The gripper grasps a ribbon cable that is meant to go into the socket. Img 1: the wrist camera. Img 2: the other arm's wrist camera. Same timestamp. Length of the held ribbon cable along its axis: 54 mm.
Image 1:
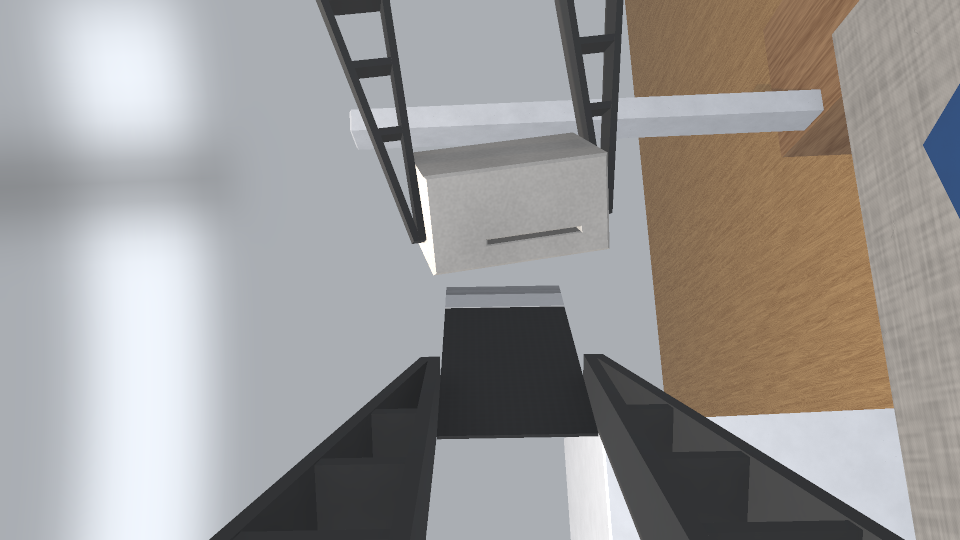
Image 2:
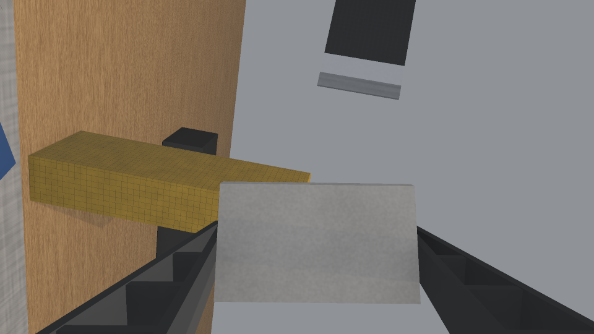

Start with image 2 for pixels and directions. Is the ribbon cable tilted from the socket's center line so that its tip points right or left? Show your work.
Tip at [357, 92]
20 mm back along its center line: [370, 29]
If it were straight, that would be at [356, 27]
The difference has a component of 13.9 px right
At about 3.53 px/mm, that's 13.9 / 3.53 = 3.9 mm
Its rear end leans asin(3.9 / 20) = 11° that way, so its tip points left
=> left
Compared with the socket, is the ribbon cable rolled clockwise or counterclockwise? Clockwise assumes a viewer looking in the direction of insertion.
clockwise
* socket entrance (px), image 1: [534, 235]
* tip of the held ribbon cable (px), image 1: [502, 288]
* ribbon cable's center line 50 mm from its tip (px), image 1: [516, 422]
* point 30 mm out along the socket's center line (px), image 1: [574, 279]
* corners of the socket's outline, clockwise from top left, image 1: [487, 240], [580, 226], [581, 231], [487, 245]
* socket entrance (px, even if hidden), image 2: [302, 197]
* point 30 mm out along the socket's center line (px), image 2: [303, 90]
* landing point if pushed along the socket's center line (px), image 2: [359, 197]
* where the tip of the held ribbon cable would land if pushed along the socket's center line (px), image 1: [473, 243]
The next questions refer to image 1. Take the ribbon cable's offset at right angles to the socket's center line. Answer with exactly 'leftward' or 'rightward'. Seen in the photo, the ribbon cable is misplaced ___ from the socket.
leftward
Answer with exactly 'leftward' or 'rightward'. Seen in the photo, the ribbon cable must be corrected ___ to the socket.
rightward
